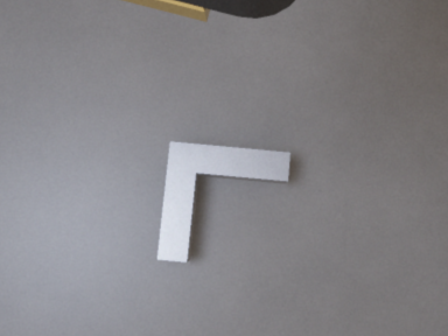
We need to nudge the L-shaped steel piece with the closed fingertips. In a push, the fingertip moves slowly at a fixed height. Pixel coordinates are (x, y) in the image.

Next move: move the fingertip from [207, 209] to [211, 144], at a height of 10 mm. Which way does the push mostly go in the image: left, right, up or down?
up

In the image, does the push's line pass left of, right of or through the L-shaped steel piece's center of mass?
Through it

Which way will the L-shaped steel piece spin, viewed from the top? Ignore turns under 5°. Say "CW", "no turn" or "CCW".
no turn
